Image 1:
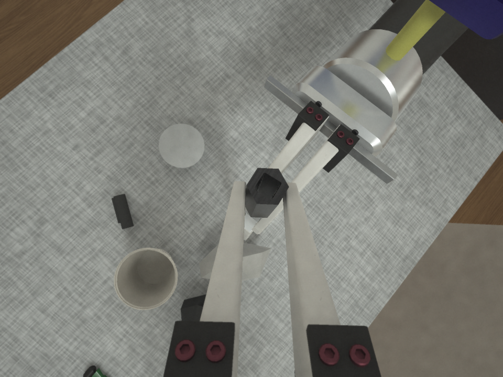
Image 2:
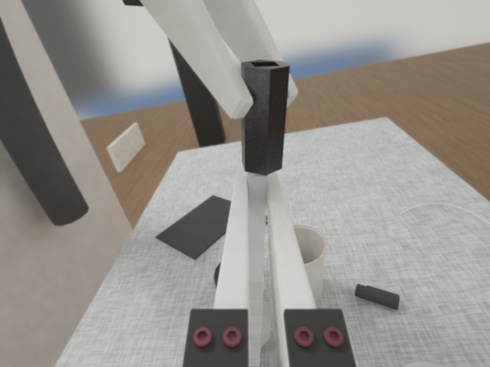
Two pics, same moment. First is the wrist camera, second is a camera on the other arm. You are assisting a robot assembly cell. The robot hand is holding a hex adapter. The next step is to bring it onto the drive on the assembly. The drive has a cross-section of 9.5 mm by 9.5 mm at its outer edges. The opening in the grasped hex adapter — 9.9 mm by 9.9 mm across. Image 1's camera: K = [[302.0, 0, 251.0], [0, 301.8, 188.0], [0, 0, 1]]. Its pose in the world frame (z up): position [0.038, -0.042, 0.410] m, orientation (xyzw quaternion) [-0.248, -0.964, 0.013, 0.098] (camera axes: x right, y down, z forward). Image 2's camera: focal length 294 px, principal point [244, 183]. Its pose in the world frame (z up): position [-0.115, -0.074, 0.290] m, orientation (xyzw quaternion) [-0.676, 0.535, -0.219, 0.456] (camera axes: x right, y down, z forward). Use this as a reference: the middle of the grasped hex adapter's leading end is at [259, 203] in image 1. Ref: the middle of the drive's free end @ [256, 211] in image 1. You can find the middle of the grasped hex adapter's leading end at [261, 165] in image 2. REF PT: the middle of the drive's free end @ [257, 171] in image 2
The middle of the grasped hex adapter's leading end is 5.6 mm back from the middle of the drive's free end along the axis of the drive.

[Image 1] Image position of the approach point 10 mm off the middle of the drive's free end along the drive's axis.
[257, 208]

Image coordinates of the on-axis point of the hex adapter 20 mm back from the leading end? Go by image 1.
[262, 196]

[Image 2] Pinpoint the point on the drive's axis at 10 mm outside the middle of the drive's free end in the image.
[258, 153]

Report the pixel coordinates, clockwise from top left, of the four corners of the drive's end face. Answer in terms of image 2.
[247, 166], [266, 166], [267, 176], [248, 176]

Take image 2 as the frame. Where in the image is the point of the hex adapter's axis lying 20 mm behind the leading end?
[262, 125]

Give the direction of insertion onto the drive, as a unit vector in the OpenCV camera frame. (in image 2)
[0.00, 0.85, 0.53]

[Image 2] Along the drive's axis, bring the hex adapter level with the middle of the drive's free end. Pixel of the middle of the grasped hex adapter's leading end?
[261, 175]

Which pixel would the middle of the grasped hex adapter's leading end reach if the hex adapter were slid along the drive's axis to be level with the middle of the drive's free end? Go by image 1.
[258, 205]

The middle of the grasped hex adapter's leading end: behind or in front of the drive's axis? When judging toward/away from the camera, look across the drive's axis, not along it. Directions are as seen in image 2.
In front

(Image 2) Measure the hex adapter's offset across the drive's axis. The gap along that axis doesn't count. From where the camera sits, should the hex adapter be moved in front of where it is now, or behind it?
behind

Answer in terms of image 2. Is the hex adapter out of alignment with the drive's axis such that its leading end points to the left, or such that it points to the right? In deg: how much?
0.0 degrees

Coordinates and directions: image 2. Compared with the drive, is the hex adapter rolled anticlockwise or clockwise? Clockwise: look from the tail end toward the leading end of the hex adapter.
Anticlockwise

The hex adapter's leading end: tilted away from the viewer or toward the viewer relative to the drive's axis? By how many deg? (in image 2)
0.0 degrees

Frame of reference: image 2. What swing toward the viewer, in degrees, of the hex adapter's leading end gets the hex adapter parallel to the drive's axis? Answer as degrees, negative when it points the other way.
0.0

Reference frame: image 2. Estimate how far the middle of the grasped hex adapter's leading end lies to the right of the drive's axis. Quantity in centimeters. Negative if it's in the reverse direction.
0.18

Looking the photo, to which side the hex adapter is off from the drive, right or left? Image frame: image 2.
Right
